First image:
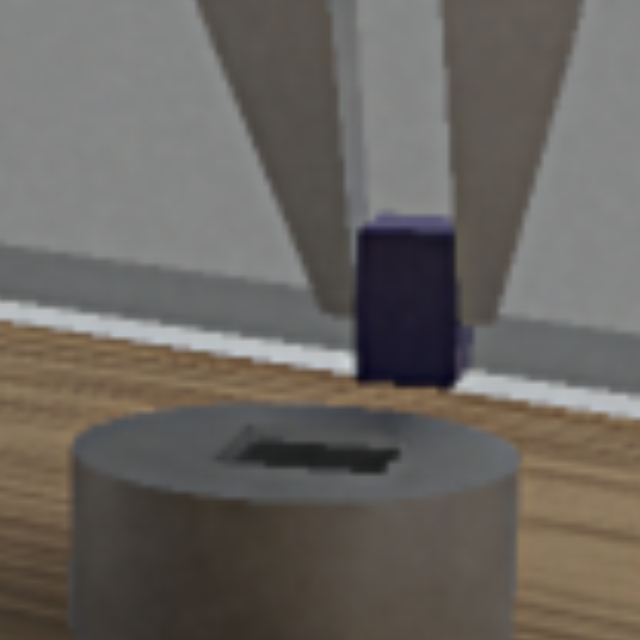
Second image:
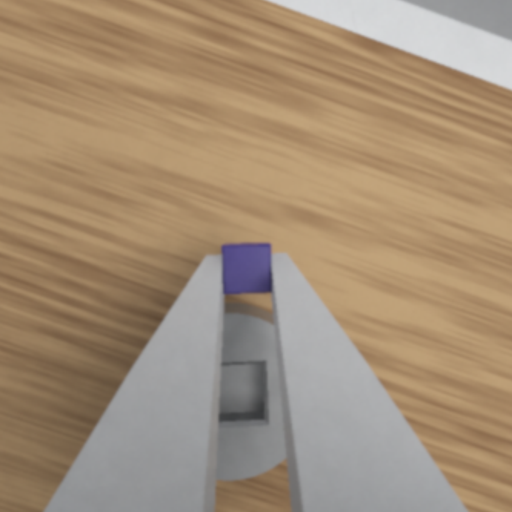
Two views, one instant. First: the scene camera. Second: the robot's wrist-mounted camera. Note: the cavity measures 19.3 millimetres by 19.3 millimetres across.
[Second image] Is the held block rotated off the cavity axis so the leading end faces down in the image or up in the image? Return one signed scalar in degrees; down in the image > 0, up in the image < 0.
0
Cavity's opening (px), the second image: (235,394)
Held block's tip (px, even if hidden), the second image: (246,263)
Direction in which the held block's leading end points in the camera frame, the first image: [-0.05, 0.98, 0.17]

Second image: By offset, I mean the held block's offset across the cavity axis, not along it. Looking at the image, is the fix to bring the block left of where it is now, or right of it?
The fix is to bring it left.

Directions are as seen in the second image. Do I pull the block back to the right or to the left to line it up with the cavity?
left
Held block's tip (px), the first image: (412,378)

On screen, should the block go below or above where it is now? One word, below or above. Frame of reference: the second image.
below
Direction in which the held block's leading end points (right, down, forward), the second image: [-0.03, 0.00, 1.00]
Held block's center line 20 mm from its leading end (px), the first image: (418,236)

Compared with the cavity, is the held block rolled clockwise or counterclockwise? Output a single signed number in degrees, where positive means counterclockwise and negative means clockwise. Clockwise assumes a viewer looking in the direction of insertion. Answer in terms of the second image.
-1
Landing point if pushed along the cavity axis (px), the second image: (246,263)
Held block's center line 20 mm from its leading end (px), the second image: (246,268)
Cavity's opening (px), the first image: (313,449)
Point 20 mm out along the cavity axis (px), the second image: (233,419)
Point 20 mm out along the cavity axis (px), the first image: (318,294)
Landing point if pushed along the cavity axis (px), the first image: (412,385)
